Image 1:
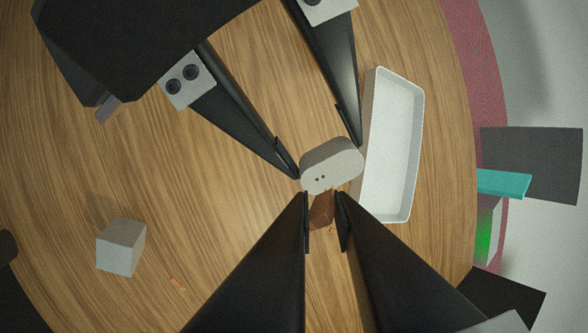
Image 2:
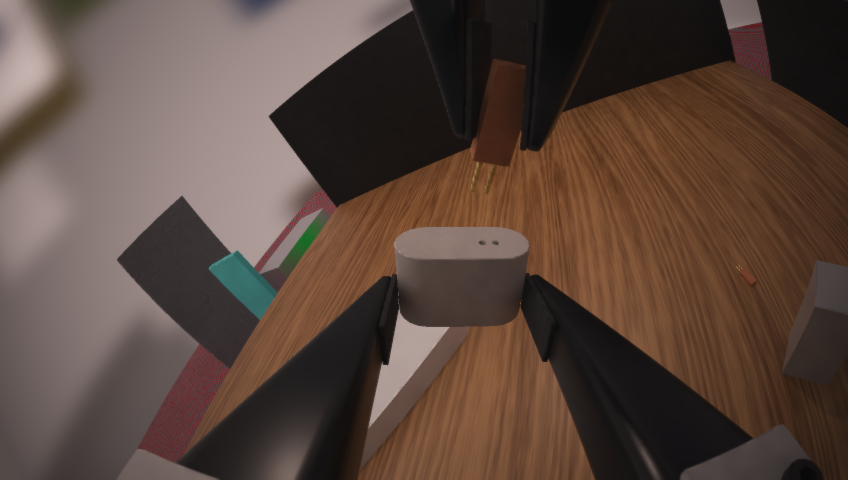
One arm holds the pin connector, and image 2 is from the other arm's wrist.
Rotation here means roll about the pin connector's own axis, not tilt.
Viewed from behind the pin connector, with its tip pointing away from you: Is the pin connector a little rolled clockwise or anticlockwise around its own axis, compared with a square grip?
anticlockwise
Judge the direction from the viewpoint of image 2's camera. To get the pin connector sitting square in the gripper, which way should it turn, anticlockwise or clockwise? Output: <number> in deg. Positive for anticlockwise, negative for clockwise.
-31
